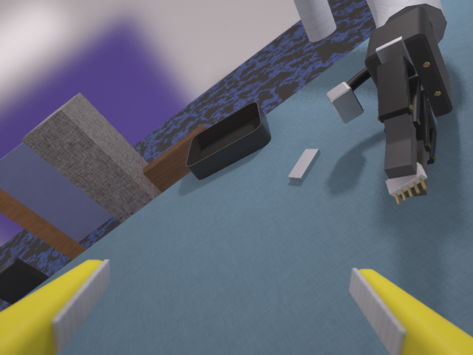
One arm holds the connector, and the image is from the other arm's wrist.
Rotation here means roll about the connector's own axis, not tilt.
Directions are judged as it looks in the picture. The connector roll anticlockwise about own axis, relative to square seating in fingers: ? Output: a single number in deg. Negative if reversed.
+19.7
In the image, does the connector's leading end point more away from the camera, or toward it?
toward
